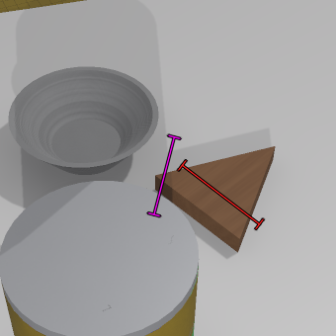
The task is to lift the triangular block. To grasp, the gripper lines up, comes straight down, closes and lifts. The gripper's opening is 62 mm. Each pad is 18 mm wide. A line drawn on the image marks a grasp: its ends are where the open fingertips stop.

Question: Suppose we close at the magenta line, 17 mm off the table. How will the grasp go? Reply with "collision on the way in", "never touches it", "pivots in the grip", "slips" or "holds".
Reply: never touches it
